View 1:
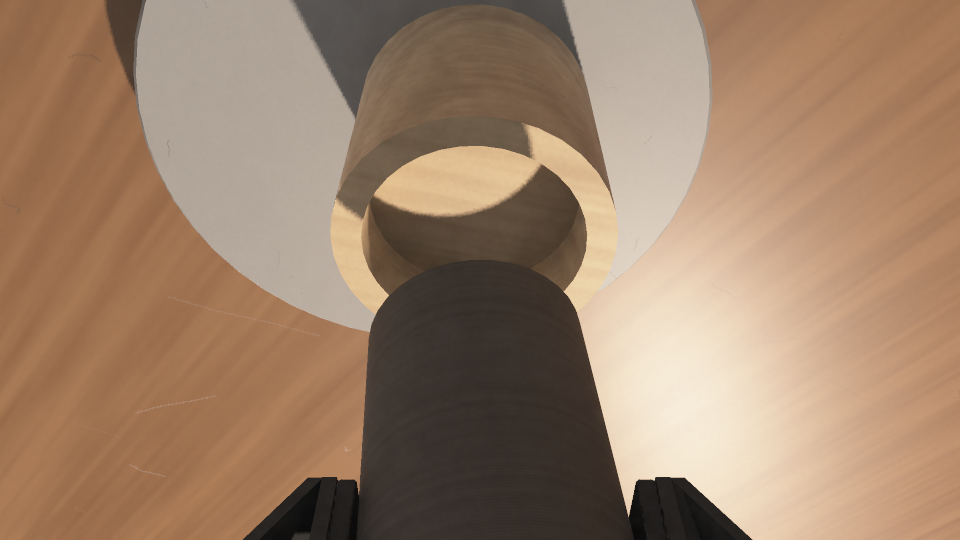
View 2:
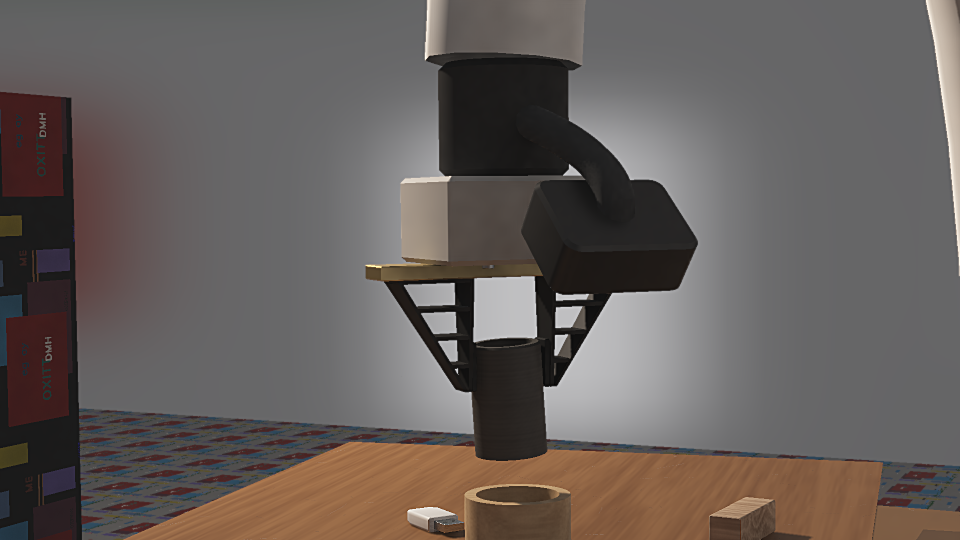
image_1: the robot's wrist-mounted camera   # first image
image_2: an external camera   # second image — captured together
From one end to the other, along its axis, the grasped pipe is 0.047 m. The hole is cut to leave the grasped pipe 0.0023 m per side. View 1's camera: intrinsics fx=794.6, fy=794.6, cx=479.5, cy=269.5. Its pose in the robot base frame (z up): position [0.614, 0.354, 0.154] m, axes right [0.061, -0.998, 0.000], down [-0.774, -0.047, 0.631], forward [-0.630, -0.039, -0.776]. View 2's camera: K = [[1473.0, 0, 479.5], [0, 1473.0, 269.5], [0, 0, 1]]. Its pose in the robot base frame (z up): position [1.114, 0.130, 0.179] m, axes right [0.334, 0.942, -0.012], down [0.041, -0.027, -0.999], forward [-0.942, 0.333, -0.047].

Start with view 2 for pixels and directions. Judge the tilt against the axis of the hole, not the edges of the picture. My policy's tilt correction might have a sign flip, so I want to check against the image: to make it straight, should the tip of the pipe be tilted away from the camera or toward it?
The tip should be tilted toward the camera.
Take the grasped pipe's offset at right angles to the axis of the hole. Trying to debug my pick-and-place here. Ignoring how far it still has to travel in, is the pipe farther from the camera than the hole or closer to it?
Farther
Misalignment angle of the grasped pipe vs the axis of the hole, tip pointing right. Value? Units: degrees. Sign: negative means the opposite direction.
+3
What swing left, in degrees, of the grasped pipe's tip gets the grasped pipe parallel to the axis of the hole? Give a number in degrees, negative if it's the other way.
+3
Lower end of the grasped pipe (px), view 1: (475, 344)
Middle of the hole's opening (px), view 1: (474, 244)
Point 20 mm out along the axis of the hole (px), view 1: (473, 332)
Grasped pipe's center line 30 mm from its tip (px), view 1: (492, 523)
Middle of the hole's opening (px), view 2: (517, 494)
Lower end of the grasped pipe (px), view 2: (511, 452)
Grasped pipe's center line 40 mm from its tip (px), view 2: (505, 359)
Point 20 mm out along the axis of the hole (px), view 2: (517, 447)
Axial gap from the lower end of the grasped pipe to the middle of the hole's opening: 16.9 mm
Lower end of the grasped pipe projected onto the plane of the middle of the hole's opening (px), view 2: (511, 491)
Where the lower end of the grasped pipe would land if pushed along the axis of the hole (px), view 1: (476, 270)
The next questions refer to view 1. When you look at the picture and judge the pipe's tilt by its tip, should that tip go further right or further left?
The tip should go further right.
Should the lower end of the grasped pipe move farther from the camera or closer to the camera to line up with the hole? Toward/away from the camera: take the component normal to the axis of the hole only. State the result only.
Closer
